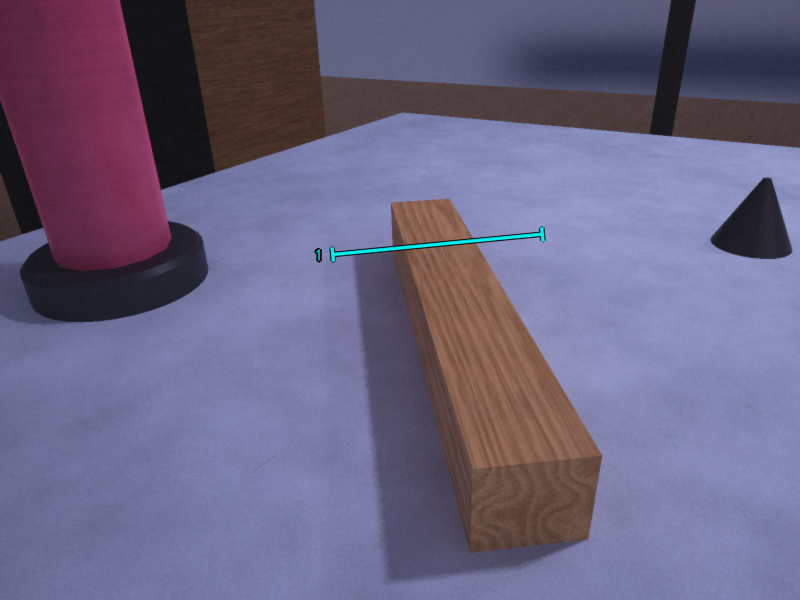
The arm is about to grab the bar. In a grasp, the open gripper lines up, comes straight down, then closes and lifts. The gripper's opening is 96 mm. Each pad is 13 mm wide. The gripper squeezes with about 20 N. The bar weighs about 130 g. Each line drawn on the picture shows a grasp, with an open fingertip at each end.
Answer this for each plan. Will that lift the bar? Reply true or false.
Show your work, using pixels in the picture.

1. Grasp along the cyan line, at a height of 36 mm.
Open fingertips: [332, 254] and [542, 234]
Way in: clear.
Between the pads: nothing. They close 5 mm short of it.
Answer: false
